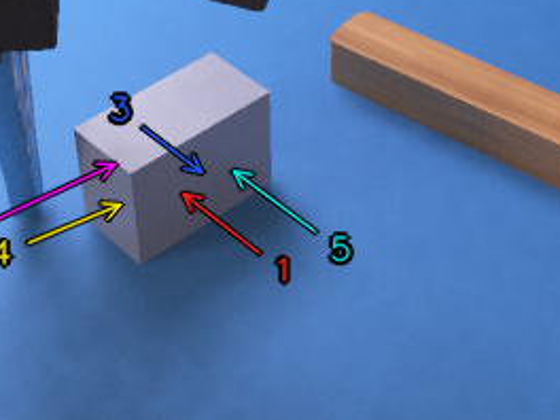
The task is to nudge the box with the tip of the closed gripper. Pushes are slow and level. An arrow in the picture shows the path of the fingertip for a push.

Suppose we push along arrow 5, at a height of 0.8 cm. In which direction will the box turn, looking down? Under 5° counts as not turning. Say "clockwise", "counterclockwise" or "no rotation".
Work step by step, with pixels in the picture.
The push goes from (315, 231) to (233, 171).
In the picture, it goes mostly left.
The center of mass is at (176, 156). Projected to the push's height, it's at (179, 186).
The push's line passes above the center of mass.
Pushing left, above the center of mass, turns it counterclockwise.
Answer: counterclockwise
